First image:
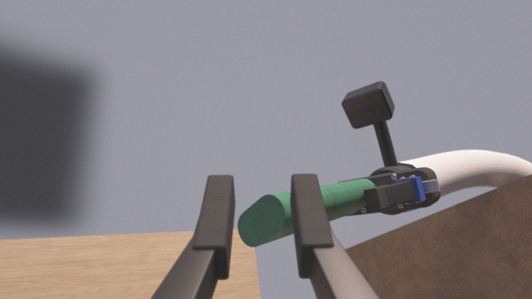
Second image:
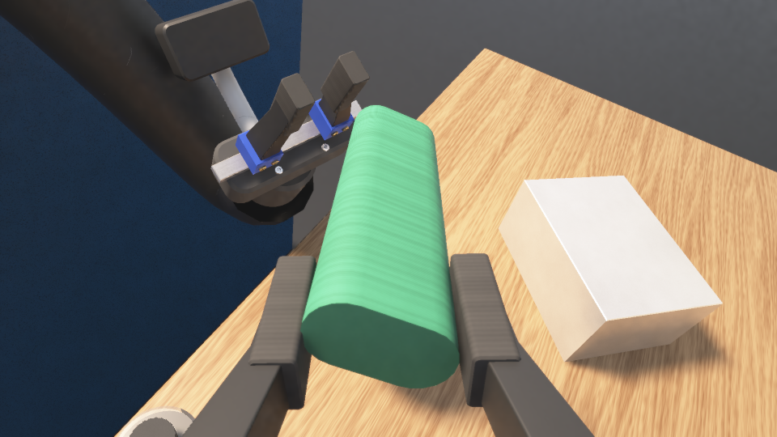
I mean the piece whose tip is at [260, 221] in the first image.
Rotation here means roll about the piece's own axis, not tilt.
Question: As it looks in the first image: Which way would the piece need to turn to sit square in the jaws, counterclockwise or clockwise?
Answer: clockwise

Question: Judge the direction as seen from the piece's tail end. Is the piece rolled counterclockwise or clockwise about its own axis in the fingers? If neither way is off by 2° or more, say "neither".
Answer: clockwise

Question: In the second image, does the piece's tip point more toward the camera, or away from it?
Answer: away

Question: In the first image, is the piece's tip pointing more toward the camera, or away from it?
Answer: toward
